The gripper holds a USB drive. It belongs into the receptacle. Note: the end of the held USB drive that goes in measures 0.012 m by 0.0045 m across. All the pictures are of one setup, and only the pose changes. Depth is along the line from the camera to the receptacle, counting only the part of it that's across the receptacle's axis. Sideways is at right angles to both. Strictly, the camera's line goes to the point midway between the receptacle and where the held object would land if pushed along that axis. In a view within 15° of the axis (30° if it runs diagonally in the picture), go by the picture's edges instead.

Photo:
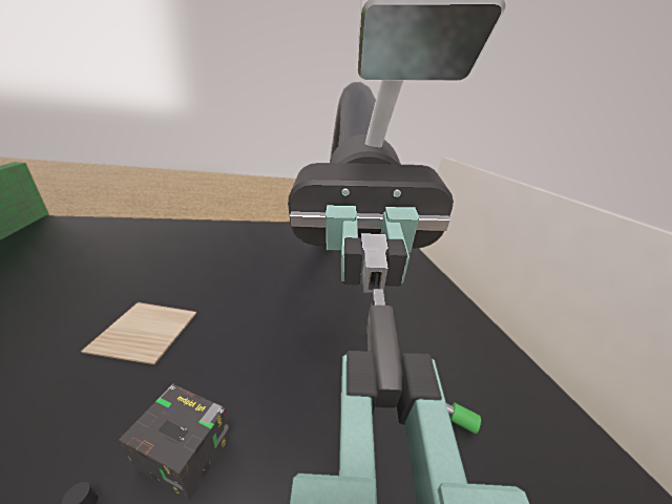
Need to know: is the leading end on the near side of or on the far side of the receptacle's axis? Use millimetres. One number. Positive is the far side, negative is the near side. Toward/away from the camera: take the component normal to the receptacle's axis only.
0.0

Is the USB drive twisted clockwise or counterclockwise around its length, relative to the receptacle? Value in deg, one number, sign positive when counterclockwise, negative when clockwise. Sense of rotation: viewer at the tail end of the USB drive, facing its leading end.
0

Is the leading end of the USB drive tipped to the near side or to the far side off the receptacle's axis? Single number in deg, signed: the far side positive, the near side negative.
0
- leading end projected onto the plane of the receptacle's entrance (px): (375, 280)

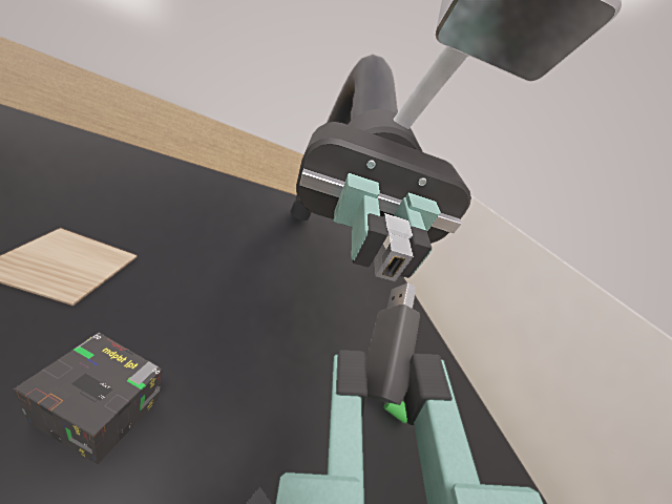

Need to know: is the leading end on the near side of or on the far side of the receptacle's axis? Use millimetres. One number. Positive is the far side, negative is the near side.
3.0

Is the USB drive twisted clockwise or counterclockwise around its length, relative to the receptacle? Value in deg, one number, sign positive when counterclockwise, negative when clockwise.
-13

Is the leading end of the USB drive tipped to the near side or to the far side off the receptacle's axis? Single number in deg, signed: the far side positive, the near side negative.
-9
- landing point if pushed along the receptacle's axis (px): (400, 270)

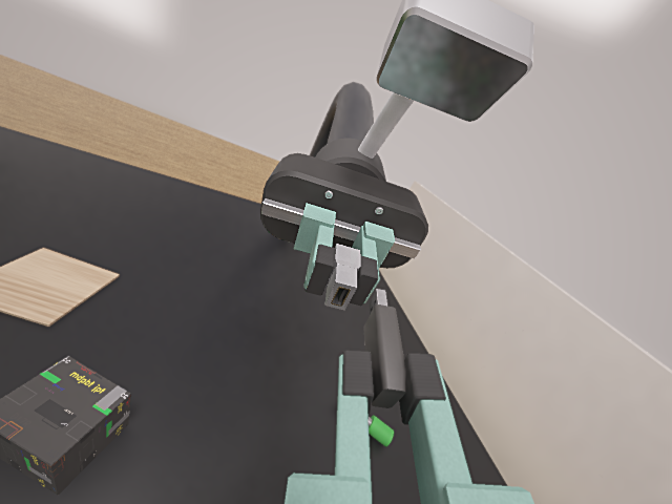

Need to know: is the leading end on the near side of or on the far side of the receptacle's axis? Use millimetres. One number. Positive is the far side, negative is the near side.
-0.1

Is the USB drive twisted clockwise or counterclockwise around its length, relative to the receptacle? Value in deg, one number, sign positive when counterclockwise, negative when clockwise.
5

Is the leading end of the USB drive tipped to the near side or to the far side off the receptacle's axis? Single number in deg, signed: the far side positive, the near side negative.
0
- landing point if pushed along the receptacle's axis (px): (376, 296)

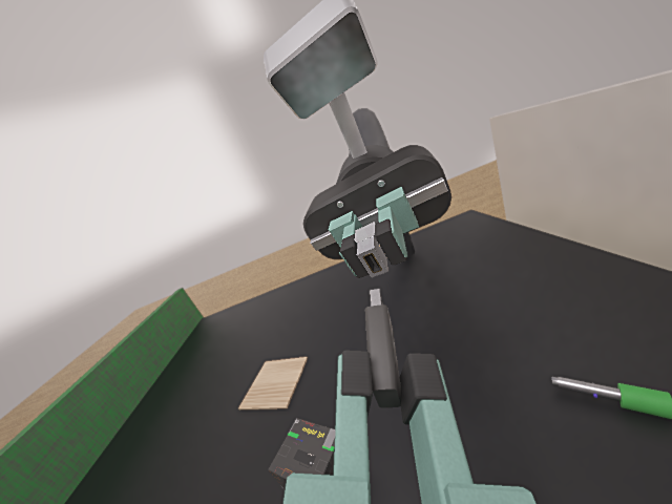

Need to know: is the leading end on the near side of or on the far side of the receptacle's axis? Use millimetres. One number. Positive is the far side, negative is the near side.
1.0

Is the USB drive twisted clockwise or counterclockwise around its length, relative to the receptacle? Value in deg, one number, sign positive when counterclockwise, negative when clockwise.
-16

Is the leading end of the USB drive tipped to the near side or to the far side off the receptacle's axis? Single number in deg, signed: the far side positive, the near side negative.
-5
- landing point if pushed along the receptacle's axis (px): (375, 264)

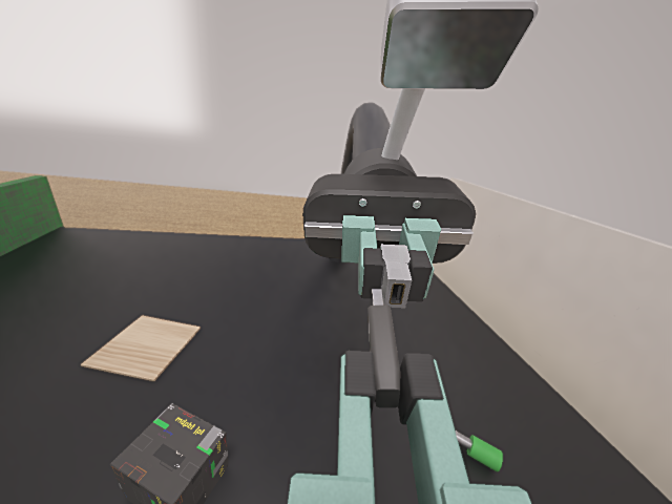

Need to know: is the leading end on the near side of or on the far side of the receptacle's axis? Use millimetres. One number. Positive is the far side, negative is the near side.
0.2

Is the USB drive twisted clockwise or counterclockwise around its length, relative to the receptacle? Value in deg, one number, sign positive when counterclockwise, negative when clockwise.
6

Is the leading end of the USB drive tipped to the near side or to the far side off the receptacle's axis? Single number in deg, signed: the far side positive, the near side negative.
-5
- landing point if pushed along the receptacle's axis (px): (376, 296)

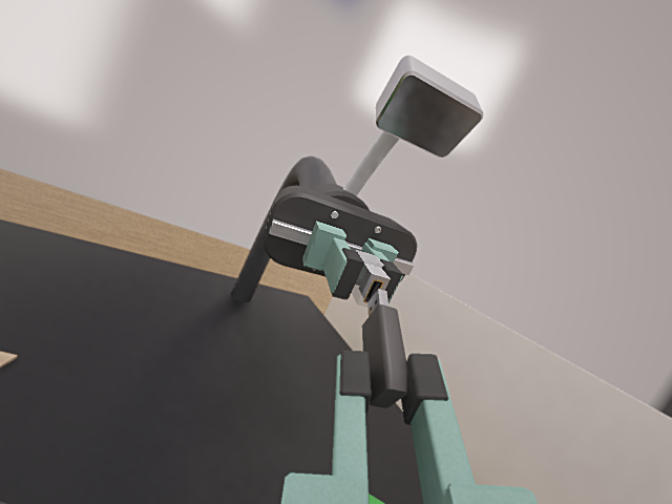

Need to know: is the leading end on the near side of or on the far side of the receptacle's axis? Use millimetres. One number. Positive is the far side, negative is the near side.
0.1

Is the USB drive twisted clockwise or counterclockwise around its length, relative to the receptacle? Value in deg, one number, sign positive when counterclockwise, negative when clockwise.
1

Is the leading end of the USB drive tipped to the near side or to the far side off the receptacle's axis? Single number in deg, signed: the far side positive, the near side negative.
-8
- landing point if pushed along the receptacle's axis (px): (373, 292)
